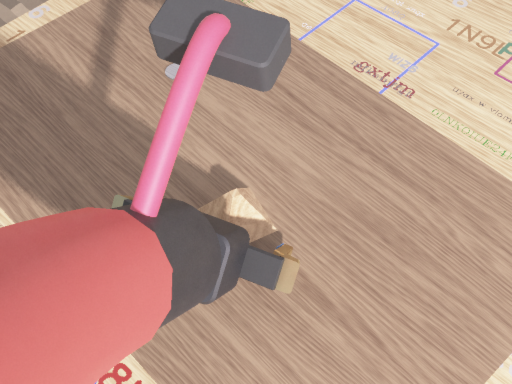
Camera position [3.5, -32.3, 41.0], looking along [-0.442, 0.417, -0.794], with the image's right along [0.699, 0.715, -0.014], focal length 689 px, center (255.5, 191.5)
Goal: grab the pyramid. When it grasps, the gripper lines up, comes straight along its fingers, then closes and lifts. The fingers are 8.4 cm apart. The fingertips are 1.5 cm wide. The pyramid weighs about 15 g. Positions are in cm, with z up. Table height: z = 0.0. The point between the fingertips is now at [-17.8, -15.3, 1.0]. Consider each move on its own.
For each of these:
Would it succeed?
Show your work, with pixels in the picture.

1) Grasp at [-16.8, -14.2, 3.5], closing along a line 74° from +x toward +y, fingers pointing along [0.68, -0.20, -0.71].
Open fingertips: [188, 235] and [299, 187]
Their height above the table: 3.5 cm
Way in: clear.
Between the pads: nothing. They close 0.5 cm to the side of it.
Answer: No.

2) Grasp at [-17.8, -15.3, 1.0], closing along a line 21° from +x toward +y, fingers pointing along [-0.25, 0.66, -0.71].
Open fingertips: [171, 212] and [279, 253]
Their height above the table: 1.0 cm
Way in: clear.
The fingers overlap it by 0.3 cm from their tips.
They meet a corner or a slope.
That's too steep for friction to hold.
Answer: No.
